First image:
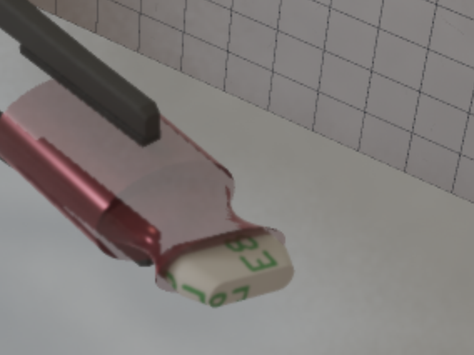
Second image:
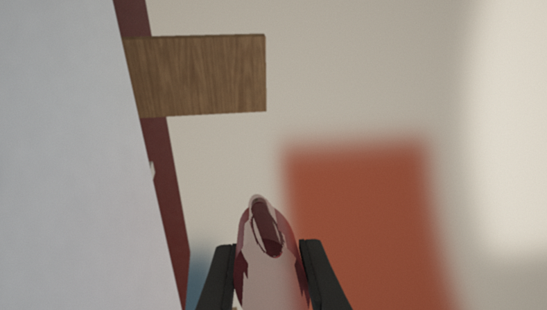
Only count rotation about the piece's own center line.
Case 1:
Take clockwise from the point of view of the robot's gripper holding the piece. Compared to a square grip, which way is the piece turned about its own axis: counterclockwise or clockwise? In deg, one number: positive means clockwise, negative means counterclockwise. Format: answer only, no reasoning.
-16
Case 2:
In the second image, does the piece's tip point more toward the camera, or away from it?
Away
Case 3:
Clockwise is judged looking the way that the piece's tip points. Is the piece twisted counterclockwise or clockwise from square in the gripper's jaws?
Counterclockwise
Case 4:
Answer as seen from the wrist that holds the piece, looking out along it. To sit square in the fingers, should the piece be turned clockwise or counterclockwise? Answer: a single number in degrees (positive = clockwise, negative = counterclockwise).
16
